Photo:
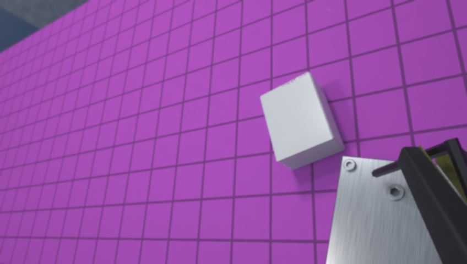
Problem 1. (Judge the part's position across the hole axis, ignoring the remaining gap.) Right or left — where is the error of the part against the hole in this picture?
Left
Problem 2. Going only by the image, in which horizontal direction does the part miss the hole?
Leftward
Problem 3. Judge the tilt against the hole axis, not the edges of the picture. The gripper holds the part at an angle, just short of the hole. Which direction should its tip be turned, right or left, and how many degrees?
Right, 33 degrees
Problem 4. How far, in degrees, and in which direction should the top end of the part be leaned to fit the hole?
33° to the left
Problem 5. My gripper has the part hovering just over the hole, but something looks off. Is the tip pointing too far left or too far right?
Too far left.
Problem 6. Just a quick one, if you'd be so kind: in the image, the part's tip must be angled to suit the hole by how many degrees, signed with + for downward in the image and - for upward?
+7°
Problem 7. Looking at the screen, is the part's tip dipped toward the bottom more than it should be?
No
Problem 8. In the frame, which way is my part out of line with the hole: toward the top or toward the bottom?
top
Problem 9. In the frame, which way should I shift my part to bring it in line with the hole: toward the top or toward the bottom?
bottom
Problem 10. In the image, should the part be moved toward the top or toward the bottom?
Bottom
